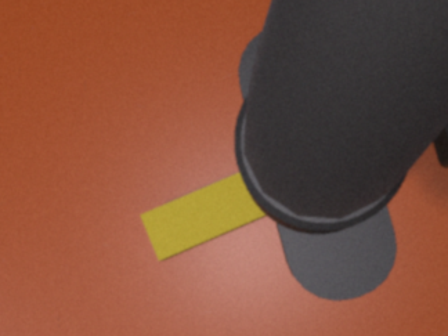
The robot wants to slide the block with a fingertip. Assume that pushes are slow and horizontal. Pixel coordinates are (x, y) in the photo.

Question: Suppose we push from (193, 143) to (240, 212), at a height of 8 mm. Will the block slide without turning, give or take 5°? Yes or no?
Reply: No
